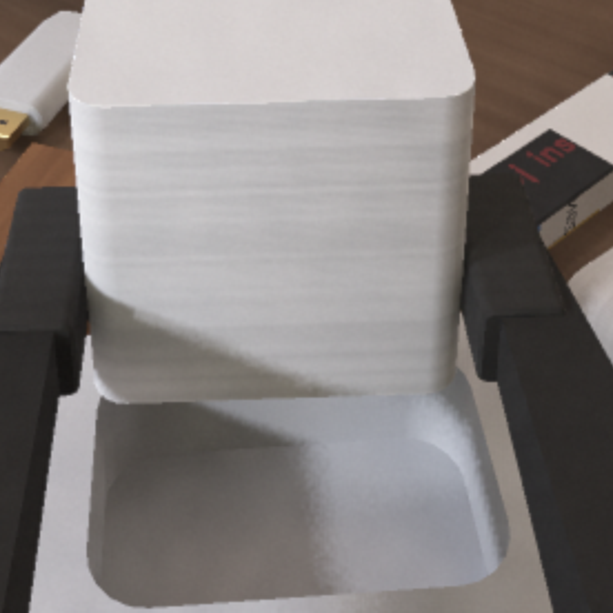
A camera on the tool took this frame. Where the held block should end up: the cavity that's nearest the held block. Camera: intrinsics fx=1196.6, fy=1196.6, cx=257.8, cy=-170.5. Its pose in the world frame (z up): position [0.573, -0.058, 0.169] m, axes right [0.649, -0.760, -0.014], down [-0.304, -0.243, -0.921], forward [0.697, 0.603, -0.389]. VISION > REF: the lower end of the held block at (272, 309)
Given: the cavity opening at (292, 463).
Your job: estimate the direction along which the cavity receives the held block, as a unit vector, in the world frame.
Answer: [0.00, 0.00, -1.00]
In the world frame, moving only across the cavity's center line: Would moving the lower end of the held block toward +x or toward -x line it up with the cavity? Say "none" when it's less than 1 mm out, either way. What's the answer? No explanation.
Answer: -x
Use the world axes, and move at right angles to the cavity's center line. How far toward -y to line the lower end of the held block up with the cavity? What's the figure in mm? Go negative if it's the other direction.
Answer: 8
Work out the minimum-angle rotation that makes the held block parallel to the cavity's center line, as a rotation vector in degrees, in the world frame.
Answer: [0, 0, 0]
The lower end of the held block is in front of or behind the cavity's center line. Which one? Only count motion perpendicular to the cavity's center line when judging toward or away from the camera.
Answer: Behind
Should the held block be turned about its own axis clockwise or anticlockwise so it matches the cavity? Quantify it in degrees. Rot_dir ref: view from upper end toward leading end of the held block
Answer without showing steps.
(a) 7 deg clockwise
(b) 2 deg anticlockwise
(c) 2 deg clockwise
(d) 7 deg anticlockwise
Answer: b
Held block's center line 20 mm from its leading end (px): (271, 196)
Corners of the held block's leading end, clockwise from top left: (111, 238), (425, 229), (462, 393), (90, 405)
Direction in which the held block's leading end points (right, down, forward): [0.01, 0.92, 0.39]
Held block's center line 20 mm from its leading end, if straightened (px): (271, 196)
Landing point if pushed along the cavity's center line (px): (273, 408)
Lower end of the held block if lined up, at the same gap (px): (291, 361)
